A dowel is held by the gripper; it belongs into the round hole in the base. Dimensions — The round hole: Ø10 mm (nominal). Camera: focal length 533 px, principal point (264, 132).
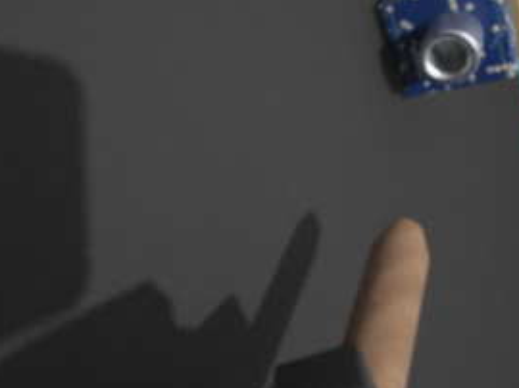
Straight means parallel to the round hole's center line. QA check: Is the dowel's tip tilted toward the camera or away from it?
The tip is tilted 3° toward the camera.

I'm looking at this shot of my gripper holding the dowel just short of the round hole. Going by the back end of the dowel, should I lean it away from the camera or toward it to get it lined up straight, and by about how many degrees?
Toward the camera, 3°

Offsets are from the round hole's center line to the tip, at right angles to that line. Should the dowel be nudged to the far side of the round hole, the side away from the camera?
Yes

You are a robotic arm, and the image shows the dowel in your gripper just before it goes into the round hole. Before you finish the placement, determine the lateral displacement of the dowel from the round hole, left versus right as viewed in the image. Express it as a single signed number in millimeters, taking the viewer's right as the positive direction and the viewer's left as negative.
+1.0 mm
